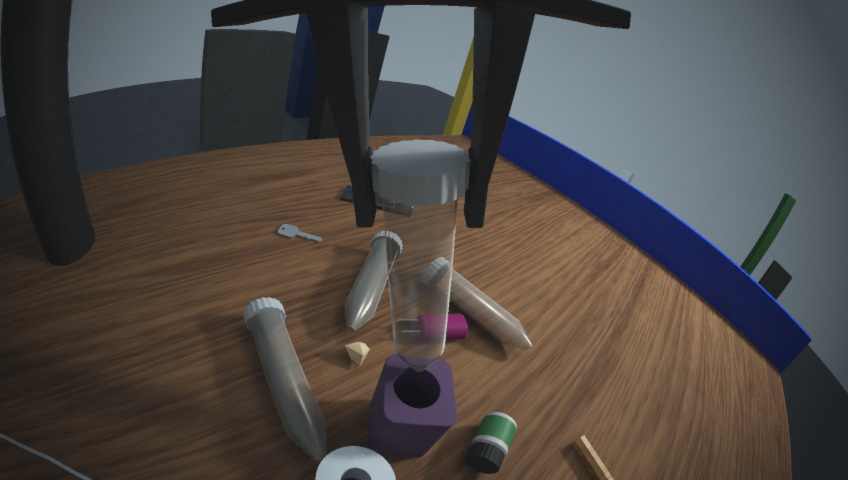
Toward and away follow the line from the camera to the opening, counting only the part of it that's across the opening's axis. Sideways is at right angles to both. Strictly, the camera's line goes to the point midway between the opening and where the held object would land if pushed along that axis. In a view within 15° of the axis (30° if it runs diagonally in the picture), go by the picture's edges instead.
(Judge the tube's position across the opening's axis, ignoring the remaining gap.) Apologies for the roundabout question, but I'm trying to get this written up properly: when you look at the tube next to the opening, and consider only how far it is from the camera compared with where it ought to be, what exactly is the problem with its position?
It's too far from the camera
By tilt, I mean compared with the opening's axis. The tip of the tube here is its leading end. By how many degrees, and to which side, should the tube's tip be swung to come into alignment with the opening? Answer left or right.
13 degrees, left
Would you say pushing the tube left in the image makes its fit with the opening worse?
Yes
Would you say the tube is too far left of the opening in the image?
Yes
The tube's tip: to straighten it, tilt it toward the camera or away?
Toward, by 7°.
